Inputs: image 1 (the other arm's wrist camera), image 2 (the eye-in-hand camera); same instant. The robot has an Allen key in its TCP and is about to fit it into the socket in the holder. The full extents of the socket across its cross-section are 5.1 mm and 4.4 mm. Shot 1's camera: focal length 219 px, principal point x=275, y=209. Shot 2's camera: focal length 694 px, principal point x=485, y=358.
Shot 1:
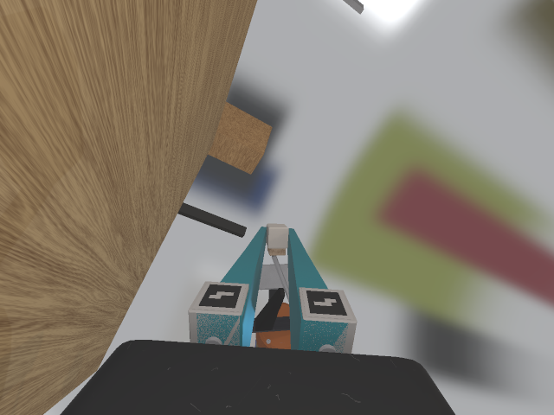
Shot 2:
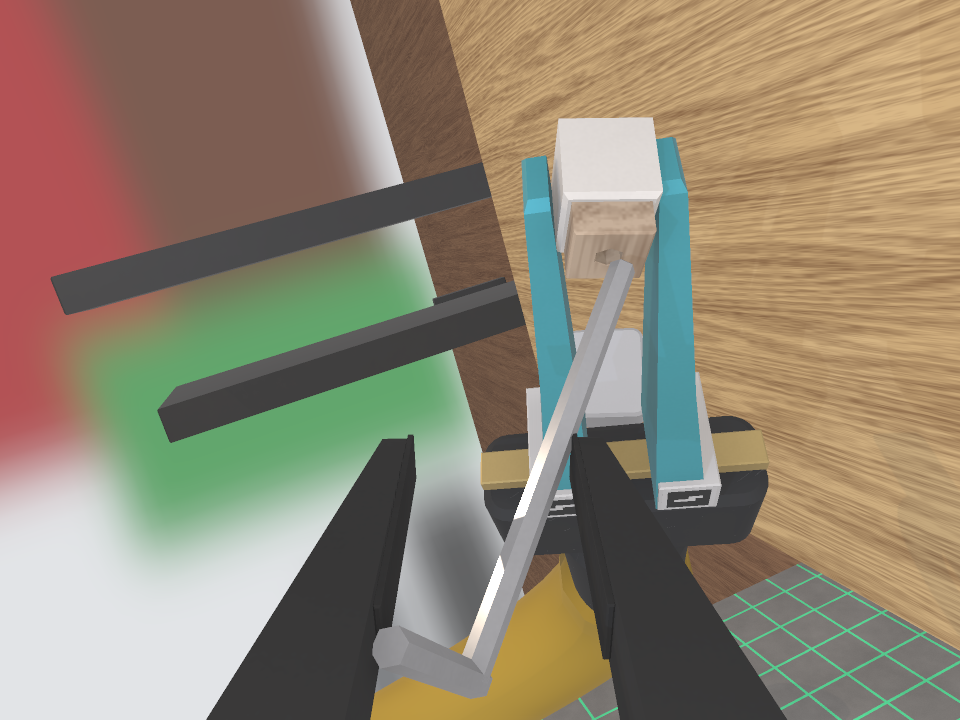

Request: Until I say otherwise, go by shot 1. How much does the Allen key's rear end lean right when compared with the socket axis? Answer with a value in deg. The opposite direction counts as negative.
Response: 22

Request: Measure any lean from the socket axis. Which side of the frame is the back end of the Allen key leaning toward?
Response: Right

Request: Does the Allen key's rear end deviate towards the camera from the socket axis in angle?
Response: no

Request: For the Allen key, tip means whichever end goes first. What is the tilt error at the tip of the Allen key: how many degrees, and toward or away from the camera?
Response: 3° toward the camera

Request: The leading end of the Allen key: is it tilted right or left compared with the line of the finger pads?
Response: left

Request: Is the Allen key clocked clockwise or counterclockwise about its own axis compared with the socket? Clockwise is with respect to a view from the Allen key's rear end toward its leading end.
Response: counterclockwise

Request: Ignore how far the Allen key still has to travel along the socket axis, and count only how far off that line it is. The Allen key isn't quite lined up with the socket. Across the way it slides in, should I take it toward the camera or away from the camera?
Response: toward

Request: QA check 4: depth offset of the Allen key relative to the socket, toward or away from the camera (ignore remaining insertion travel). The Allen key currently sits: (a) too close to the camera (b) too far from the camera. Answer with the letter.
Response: b

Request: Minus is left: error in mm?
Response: -2.2 mm

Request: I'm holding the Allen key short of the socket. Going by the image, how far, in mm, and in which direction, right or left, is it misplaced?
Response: 2.2 mm, left

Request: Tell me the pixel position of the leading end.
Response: x=273, y=255

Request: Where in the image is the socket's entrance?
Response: x=276, y=253

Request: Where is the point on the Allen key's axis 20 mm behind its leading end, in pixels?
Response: x=281, y=275

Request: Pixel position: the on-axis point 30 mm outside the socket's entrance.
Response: x=275, y=286

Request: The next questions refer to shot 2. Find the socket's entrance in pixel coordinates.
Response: x=608, y=257

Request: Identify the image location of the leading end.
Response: x=623, y=266

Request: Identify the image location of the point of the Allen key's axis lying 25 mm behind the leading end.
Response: x=575, y=395

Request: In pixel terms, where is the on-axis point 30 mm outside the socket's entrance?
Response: x=624, y=423

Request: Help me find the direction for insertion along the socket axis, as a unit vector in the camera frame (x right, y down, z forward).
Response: [0.00, -0.90, 0.43]

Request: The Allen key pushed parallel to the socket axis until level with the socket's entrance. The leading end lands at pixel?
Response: x=621, y=252

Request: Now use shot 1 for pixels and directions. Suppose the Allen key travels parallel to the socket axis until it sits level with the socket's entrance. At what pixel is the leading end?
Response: x=273, y=252

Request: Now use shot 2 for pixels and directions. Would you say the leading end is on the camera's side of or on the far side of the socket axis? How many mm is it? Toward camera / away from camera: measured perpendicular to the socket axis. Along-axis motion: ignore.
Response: 1.1 mm to the camera's side

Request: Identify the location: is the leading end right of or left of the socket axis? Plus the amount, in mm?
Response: 2.2 mm right

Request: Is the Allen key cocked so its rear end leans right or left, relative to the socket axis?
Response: left

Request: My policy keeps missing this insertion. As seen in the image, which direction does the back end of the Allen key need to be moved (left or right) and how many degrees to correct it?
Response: Right, 21 degrees
